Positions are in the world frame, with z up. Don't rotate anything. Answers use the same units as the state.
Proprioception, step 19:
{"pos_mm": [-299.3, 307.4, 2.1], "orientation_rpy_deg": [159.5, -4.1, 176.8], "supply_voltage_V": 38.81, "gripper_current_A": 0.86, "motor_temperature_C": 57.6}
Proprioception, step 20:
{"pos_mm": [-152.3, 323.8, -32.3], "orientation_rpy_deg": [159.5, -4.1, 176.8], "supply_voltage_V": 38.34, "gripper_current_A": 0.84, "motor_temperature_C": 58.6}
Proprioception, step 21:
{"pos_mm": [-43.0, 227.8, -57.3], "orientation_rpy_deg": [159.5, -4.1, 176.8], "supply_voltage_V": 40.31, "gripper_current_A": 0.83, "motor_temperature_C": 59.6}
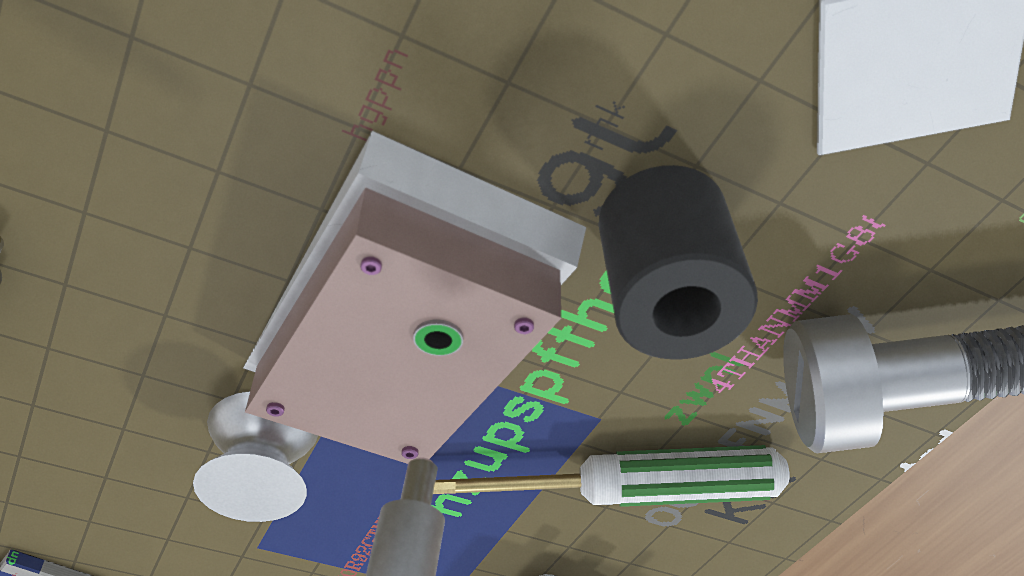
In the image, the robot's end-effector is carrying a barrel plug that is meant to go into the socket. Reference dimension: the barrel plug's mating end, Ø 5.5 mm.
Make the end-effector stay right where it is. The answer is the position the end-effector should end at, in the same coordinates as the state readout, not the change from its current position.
[-43.0, 227.8, -57.3]
